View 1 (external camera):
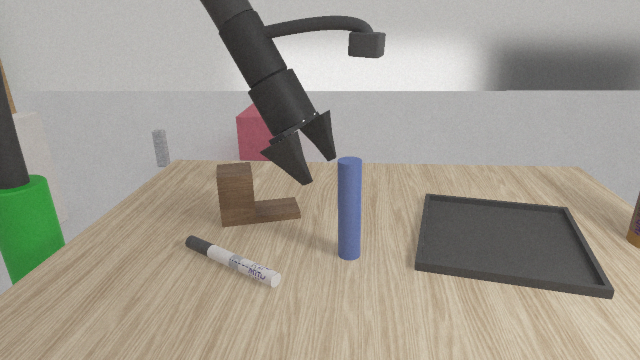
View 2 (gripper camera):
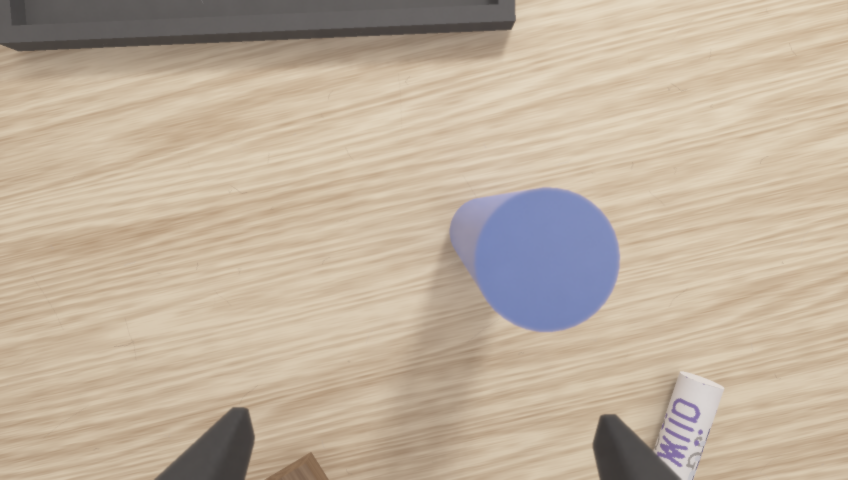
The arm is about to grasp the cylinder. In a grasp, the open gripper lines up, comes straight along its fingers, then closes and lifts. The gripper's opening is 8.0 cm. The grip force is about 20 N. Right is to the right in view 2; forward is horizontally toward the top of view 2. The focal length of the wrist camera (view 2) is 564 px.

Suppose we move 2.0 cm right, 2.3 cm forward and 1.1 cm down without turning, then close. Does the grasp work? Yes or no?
No
